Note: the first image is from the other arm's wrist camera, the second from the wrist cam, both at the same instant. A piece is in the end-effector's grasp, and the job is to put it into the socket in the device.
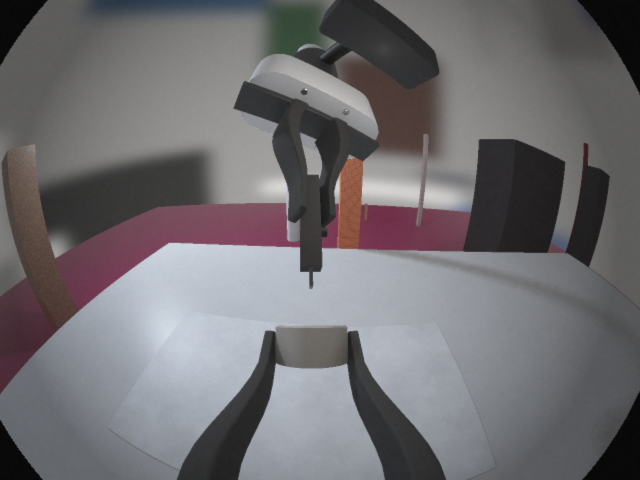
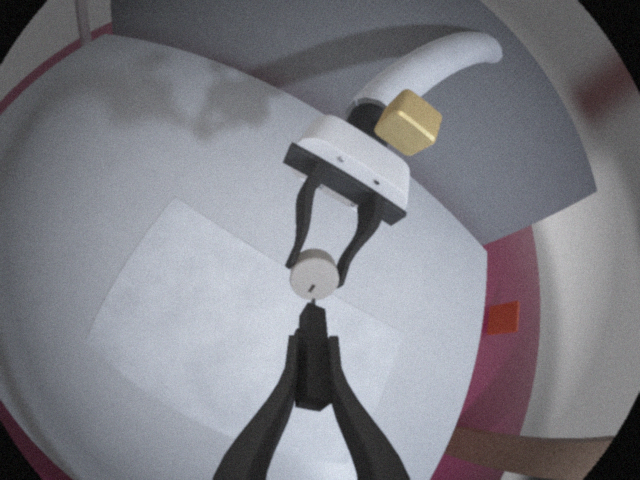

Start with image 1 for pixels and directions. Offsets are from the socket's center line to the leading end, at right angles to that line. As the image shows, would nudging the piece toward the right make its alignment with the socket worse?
Yes
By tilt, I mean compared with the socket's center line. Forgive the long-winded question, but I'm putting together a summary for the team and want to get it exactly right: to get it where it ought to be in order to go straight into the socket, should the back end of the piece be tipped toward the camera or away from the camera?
Toward
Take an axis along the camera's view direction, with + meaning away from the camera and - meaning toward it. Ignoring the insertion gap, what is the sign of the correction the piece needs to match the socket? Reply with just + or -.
+
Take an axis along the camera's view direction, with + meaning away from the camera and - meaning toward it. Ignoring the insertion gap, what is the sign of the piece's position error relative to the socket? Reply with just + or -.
-
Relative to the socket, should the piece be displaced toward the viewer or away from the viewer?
Away from the viewer
